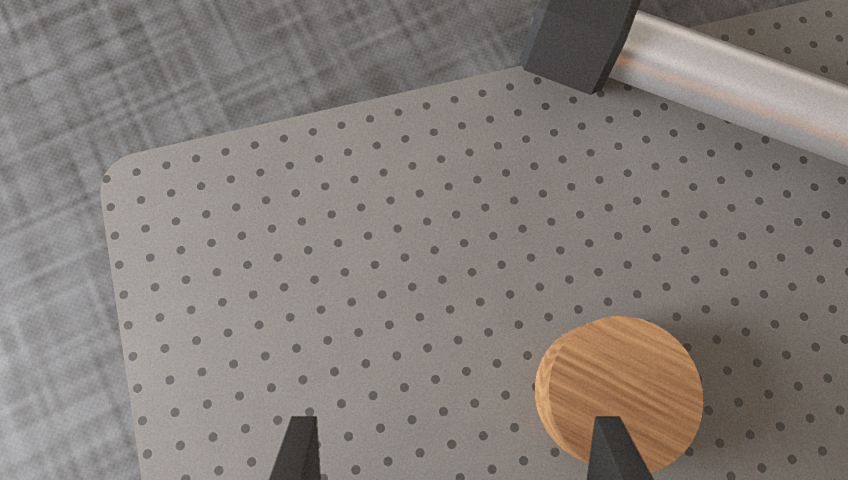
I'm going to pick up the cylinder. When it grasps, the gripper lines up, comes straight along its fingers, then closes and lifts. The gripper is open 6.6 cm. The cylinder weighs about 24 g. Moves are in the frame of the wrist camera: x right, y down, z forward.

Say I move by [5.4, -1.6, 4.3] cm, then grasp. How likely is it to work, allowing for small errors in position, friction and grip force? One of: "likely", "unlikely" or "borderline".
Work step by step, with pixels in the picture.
Open fingertips: [514, 353] and [725, 353]
Their height above the table: 2.2 cm
Way in: clear.
The fingers overlap it by 0.9 cm from their tips.
Width at the pads: 4.6 cm
Once gripped, the pads press on it head-on.
Weight: about 24 g
Center of mass: [614, 393]
The pads can hold that.
Answer: likely

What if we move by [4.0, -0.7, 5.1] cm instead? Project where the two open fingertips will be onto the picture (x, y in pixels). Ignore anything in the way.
[470, 376] and [674, 377]

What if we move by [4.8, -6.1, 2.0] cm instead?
[507, 203] and [747, 205]
